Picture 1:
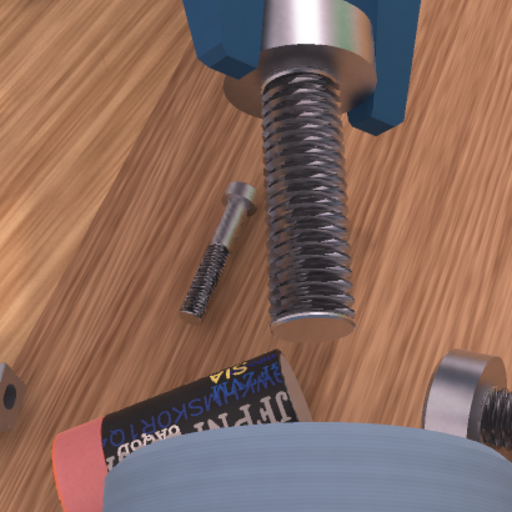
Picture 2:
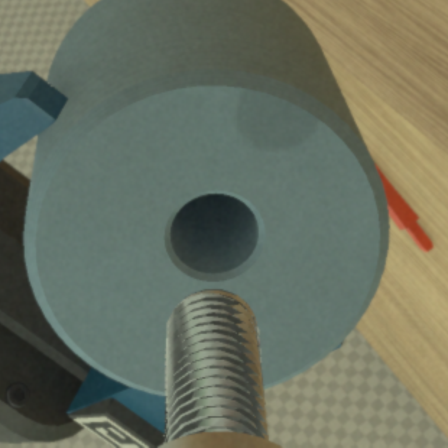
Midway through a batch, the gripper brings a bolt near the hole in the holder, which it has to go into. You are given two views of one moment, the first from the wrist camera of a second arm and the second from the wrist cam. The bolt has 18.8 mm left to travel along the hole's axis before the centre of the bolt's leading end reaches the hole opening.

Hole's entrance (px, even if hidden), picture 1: (308, 477)
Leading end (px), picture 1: (313, 330)
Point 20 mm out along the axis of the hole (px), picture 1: (306, 331)
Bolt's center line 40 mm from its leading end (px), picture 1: (299, 73)
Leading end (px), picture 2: (212, 327)
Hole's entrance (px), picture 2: (214, 236)
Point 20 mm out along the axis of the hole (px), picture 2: (226, 308)
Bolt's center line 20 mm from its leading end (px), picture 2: (215, 420)
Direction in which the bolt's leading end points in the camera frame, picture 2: [0.00, -0.32, 0.95]
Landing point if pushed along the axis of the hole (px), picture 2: (203, 257)
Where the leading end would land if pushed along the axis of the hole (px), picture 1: (315, 470)
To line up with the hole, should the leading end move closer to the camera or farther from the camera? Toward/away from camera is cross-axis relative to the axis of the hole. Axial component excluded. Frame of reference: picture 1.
Farther
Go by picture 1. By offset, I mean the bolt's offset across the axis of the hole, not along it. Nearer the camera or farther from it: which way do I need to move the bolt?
Farther from it.
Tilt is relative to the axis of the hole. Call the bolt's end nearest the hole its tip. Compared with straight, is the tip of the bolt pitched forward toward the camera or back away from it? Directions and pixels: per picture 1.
The tip is pitched back away from the camera.
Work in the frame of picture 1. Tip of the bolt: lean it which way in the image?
Left
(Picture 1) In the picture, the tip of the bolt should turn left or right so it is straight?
left
